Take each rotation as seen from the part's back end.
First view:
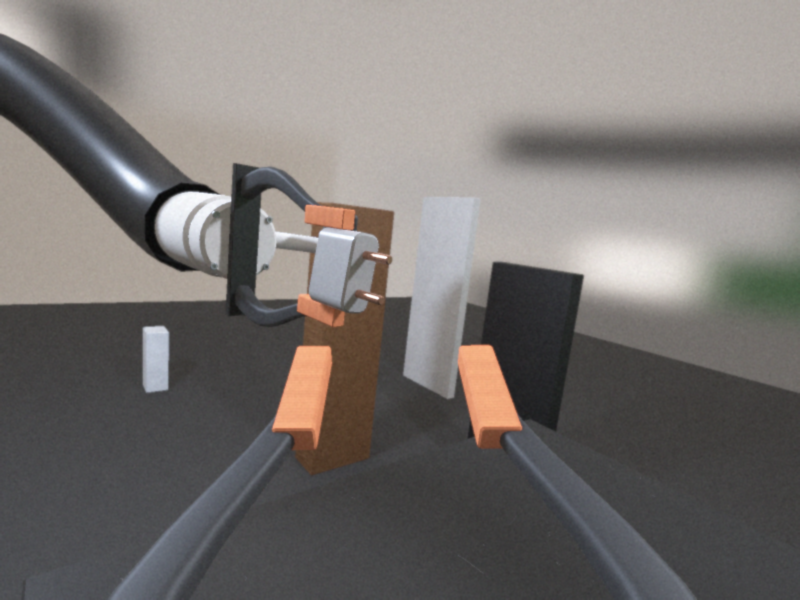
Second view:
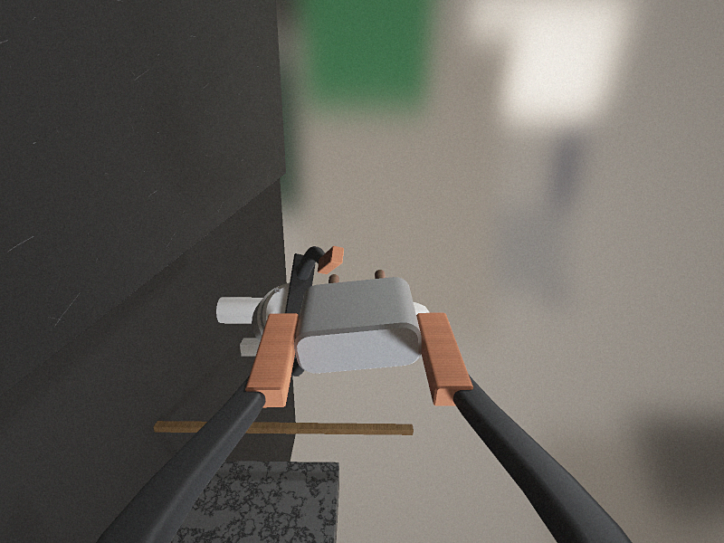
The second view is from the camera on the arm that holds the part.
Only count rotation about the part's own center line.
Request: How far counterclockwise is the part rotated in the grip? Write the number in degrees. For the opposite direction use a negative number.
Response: 6.8
